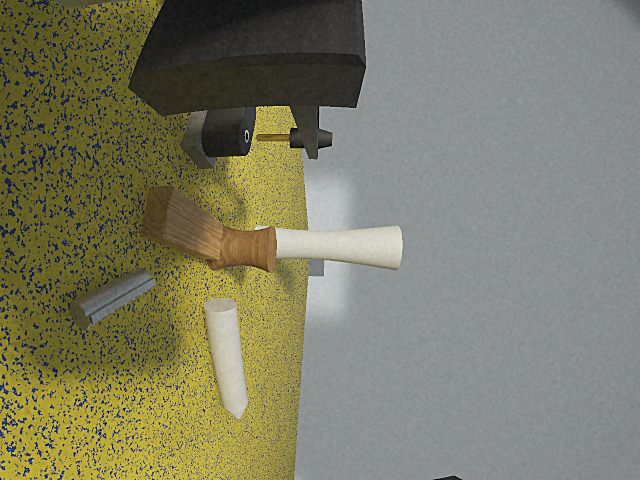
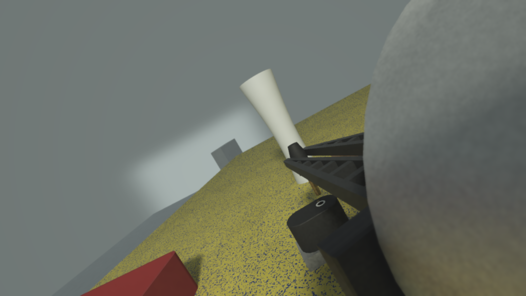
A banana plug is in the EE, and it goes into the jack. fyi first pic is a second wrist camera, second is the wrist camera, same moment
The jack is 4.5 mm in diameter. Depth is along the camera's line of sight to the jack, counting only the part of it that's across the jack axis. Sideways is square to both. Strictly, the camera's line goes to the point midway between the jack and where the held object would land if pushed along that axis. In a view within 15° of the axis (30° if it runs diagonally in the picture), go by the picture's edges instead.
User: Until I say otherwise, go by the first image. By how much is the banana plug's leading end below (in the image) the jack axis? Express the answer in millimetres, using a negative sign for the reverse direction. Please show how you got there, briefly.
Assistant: Tip at (257, 137), jack at (246, 136)
Gap along the axis ≈ 6.3 mm
Pushed straight in, it lands at (245, 138)
Its miss has a component of 2.1 px toward the bottom of the picture
Scale that way ≈ 1.85 px/mm
Offset = 2.1 / 1.85 = 1.1 mm
Final answer: 1.1
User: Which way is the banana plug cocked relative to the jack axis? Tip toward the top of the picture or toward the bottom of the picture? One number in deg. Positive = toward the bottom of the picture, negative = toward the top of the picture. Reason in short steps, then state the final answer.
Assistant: Tip at (257, 137)
30 mm back along its center line: (314, 138)
If it were straight, that would be at (314, 137)
The difference has a component of 1.2 px toward the bottom of the picture
At about 1.93 px/mm, that's 1.2 / 1.93 = 0.6 mm
Its back end leans asin(0.6 / 30) = 1° that way, so its tip points toward the top of the picture
Final answer: -1
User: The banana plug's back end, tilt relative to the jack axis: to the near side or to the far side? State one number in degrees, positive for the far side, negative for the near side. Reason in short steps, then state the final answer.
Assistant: If it were straight, the banana plug would be seen about 74° from end-on
It's seen about 74° from end-on
Its back end leans 74 - 74 = 0°
Final answer: 0
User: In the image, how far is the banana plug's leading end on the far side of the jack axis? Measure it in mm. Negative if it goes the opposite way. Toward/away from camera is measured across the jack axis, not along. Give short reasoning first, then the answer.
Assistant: The first image: tip at (257, 137), jack at (246, 136)
The second image: tip at (319, 194), jack at (320, 203)
Let g be the gap along the axis, d the offset away from the first image's camera, and s the offset downward in the first image
s ≈ 1.2 mm
In the first image it looks 5.4 mm out along the axis: 0.95 g + 0.31 d = 5.4
In the second image it looks 2.0 mm across the axis (right is positive): -0.67 d + 0.74 s = 2.0
Solving: g = 6.2 mm, d = -1.7 mm
Final answer: -1.7
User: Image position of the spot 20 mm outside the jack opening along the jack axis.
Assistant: (283, 135)
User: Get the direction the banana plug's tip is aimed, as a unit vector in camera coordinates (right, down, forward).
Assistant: [-1.00, -0.06, 0.04]
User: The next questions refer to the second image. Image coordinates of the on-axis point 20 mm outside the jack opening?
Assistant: (306, 178)
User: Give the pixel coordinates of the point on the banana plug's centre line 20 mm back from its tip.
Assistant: (305, 169)
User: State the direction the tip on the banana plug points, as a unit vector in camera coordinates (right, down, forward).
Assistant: [0.48, 0.87, 0.11]
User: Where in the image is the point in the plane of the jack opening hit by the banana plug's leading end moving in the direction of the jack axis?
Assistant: (323, 202)
